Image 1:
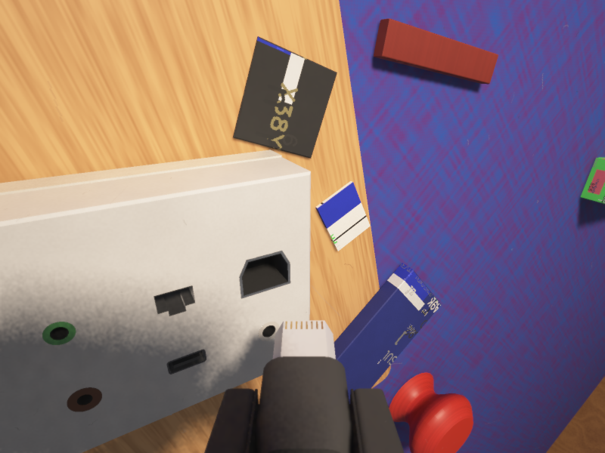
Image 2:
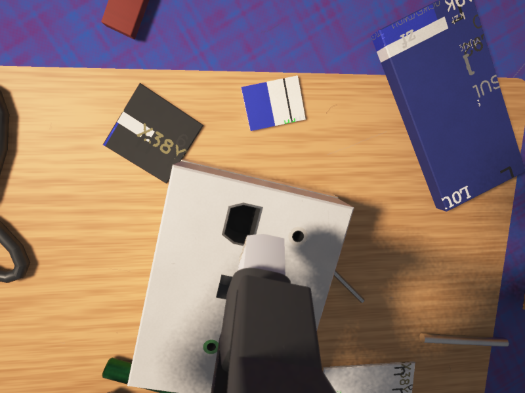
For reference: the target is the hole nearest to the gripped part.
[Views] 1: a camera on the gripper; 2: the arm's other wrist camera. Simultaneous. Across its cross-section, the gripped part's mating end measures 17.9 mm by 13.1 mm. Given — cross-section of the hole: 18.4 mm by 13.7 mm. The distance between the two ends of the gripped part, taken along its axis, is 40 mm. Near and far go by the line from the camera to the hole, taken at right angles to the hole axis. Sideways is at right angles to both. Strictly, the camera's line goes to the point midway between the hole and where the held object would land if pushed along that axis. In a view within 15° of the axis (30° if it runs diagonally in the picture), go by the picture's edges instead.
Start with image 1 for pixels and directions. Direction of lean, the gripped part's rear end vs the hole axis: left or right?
Left
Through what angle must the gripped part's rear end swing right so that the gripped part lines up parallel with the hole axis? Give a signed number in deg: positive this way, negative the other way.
25.3
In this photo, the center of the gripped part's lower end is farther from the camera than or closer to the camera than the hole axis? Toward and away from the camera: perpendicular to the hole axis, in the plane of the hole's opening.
Farther
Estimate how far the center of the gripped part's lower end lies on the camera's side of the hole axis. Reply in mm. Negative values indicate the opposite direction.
-6
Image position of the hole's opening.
(265, 273)
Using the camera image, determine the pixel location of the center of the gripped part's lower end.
(304, 336)
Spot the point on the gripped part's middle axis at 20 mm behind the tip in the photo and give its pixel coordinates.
(304, 391)
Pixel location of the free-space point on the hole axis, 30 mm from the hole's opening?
(305, 320)
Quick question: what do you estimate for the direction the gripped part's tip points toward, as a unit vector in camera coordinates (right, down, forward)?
[0.00, -0.42, 0.91]
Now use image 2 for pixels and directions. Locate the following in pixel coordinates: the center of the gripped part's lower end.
(260, 249)
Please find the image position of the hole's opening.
(241, 224)
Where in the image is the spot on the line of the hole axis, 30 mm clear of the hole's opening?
(243, 246)
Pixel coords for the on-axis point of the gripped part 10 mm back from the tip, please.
(259, 271)
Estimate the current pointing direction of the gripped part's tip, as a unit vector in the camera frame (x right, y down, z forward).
[0.03, -0.62, 0.78]
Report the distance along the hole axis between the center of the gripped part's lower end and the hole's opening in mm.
30 mm
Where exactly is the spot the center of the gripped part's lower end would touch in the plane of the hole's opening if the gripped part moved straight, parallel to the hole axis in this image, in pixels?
(254, 227)
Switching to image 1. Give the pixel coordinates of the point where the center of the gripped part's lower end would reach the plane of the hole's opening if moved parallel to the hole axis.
(265, 287)
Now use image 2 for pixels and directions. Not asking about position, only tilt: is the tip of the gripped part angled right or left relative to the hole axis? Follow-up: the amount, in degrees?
10.9° right
